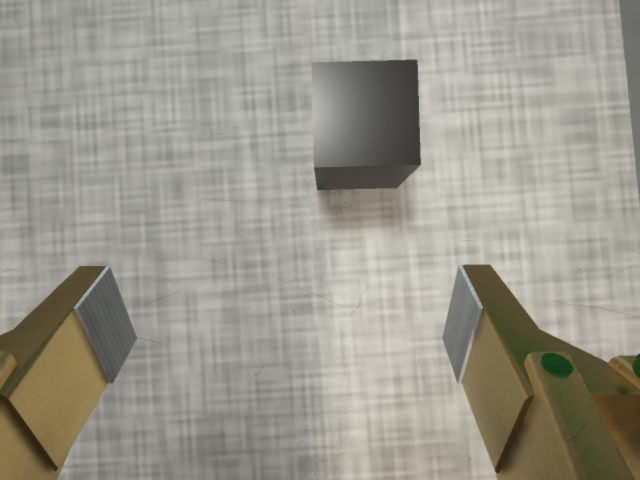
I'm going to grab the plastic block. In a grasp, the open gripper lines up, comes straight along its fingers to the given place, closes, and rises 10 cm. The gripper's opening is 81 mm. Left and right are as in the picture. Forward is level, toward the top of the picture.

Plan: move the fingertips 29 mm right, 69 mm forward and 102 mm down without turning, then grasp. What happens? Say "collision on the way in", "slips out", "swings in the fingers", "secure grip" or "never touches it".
secure grip
